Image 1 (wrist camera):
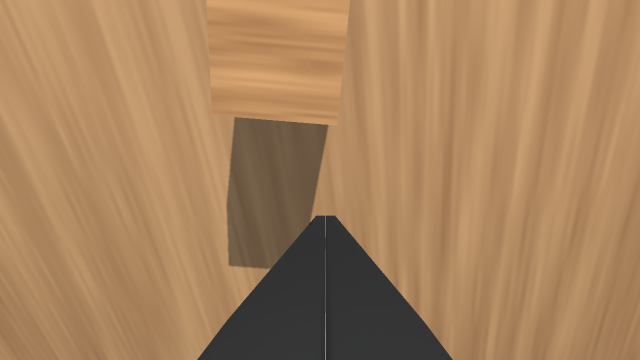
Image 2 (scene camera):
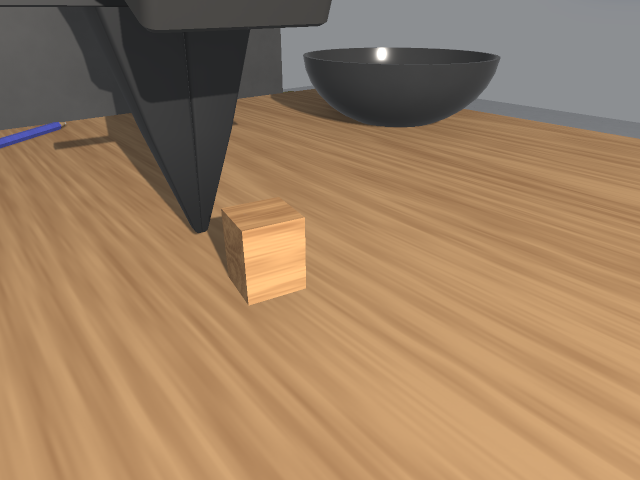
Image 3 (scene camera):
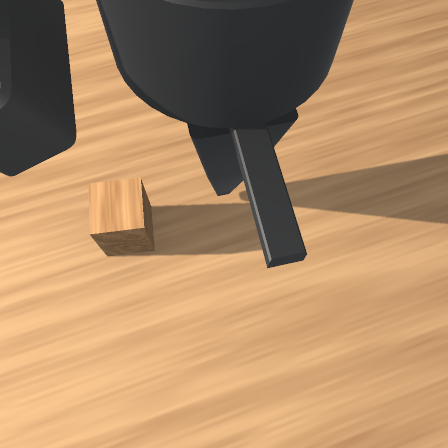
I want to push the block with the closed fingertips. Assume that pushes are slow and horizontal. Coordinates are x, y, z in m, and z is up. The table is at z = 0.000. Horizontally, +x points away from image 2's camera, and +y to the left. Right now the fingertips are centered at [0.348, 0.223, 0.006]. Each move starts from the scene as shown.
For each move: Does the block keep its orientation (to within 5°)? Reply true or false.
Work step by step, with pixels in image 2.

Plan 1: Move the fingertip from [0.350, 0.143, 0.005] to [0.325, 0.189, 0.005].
Center of mass: [264, 249]
Path: [372, 230] to [269, 256]
Looking along the push, its line passes 0.011 m right of the center of mass.
Pushing on the right turns it counterclockwise.
Answer: false

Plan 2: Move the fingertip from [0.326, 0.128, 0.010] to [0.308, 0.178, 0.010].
Center of mass: [264, 249]
Path: [413, 244] to [291, 266]
Looking along the push, its line passes 0.008 m left of the center of mass.
Pushing on the left turns it clockwise.
Answer: false
